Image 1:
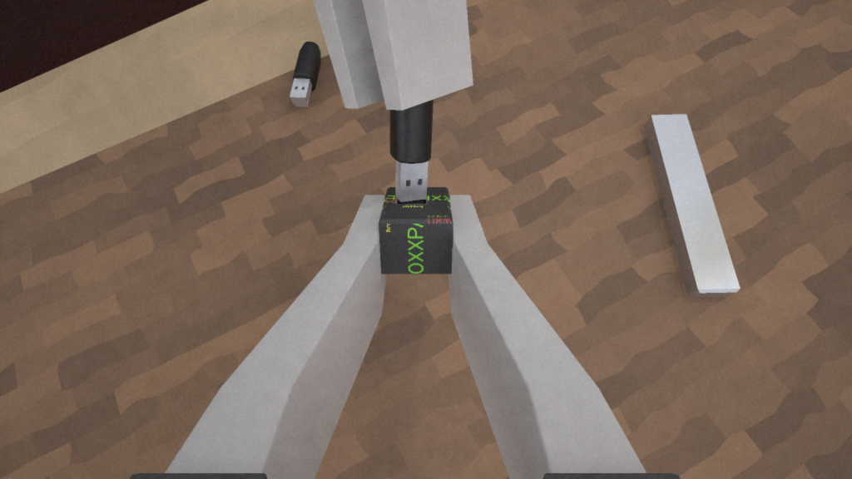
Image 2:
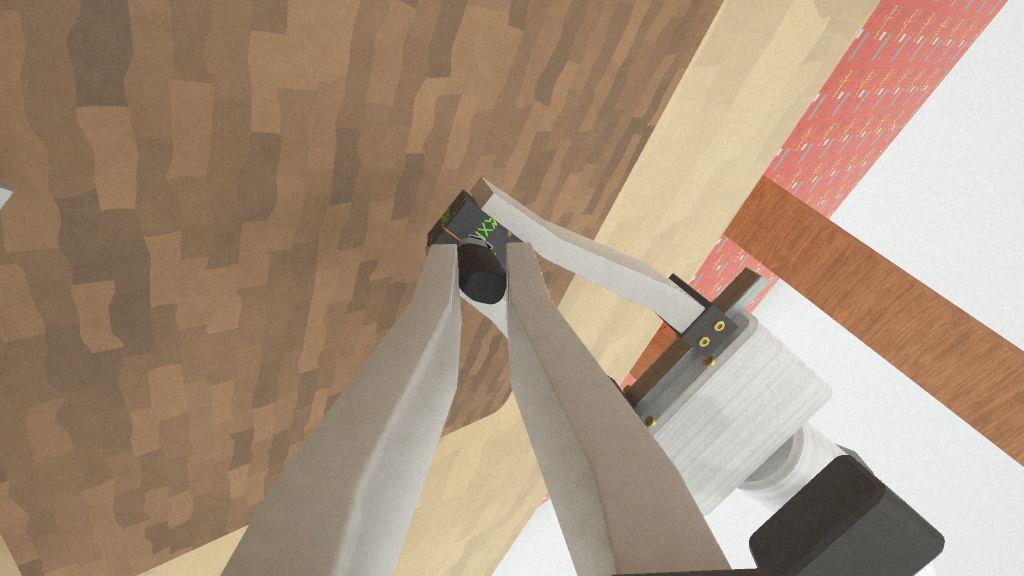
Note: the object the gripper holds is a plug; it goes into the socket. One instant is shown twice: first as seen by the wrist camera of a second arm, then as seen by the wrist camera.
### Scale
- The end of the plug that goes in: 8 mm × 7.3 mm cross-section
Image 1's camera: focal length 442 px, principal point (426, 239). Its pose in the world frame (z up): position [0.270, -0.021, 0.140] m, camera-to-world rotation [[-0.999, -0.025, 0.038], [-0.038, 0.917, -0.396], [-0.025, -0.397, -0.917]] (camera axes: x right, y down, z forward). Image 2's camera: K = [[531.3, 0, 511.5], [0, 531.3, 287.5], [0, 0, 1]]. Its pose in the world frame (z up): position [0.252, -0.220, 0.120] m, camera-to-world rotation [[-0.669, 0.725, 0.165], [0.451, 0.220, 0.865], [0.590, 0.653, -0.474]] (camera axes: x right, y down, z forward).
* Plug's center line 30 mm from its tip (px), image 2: (483, 281)
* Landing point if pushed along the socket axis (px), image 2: (469, 249)
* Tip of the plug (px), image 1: (409, 196)
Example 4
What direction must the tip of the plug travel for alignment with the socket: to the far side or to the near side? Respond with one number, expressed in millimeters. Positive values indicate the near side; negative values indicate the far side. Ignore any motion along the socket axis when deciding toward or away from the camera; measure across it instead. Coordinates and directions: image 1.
1.3
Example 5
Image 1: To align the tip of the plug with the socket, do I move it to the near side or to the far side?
Near side
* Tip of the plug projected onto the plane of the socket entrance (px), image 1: (409, 197)
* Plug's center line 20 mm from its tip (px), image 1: (410, 128)
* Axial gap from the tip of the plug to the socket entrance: 0.4 mm
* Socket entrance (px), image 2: (474, 249)
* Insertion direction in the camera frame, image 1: [0.00, 0.91, 0.42]
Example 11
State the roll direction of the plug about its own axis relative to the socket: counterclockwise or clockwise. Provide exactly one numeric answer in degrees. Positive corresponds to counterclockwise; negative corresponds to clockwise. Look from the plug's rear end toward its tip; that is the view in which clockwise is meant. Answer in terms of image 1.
21.6
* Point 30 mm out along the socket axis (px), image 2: (482, 281)
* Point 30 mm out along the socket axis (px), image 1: (410, 92)
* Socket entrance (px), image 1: (411, 199)
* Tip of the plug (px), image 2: (469, 249)
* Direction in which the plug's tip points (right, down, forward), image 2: [-0.19, -0.34, 0.92]
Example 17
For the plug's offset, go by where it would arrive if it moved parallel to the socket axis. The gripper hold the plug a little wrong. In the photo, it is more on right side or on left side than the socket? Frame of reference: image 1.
Left side
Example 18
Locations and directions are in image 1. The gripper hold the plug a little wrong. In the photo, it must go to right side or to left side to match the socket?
Right side
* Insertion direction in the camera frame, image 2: [-0.14, -0.35, 0.93]
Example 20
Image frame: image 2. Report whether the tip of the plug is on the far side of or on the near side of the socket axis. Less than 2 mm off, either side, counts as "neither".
neither
